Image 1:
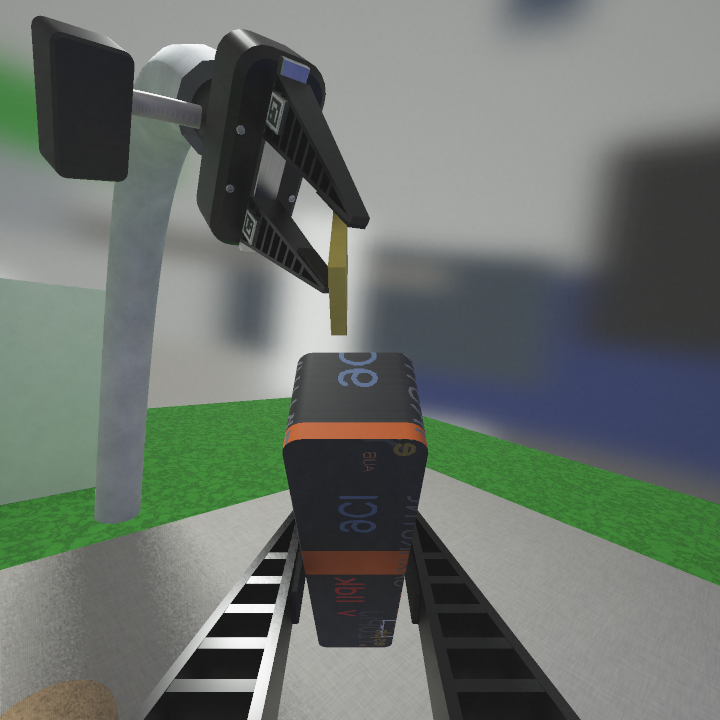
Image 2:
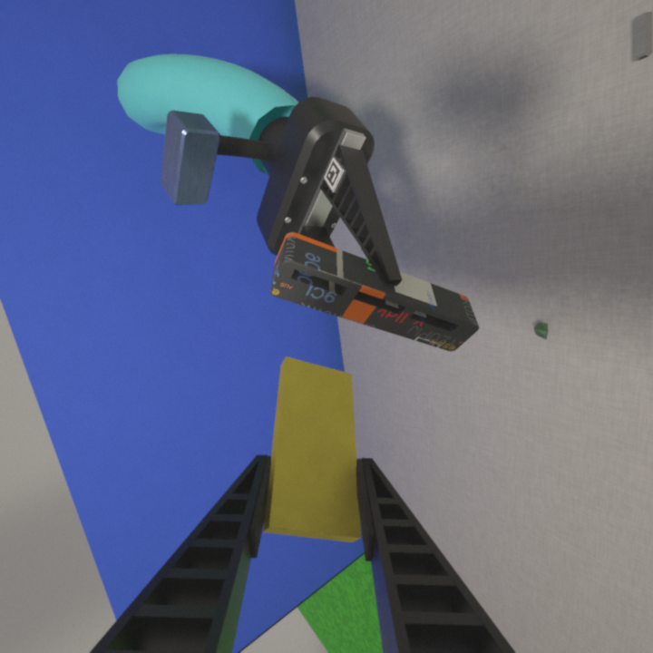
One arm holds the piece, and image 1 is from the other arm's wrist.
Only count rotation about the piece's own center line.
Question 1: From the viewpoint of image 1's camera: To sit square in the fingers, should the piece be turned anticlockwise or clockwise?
clockwise

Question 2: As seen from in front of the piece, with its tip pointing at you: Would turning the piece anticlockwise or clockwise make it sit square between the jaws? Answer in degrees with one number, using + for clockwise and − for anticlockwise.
21.5

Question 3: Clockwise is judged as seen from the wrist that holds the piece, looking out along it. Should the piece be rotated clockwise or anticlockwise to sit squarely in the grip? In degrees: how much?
anticlockwise, 21.5°

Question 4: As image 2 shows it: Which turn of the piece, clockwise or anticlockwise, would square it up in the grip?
anticlockwise
